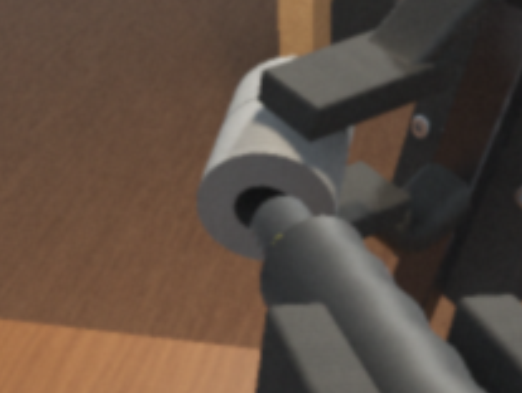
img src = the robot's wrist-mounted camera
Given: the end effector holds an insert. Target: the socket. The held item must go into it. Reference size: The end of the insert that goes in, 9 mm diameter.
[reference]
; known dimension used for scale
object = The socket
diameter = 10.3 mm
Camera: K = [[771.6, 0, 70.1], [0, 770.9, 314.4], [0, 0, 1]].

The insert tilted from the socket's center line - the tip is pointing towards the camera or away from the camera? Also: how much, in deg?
Away, 18°
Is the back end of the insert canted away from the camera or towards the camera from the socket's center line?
Towards
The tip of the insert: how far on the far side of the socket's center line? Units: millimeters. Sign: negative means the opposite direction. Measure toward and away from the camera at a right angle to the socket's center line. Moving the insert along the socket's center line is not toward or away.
-6
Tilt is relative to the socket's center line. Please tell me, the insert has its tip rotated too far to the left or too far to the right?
Too far to the left.
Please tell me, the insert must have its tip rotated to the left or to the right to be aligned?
To the right.
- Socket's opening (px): [263, 210]
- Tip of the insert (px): [279, 221]
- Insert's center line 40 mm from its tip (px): [380, 377]
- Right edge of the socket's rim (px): [293, 217]
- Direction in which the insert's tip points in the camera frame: [-0.05, -0.54, 0.84]
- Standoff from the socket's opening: 9 mm
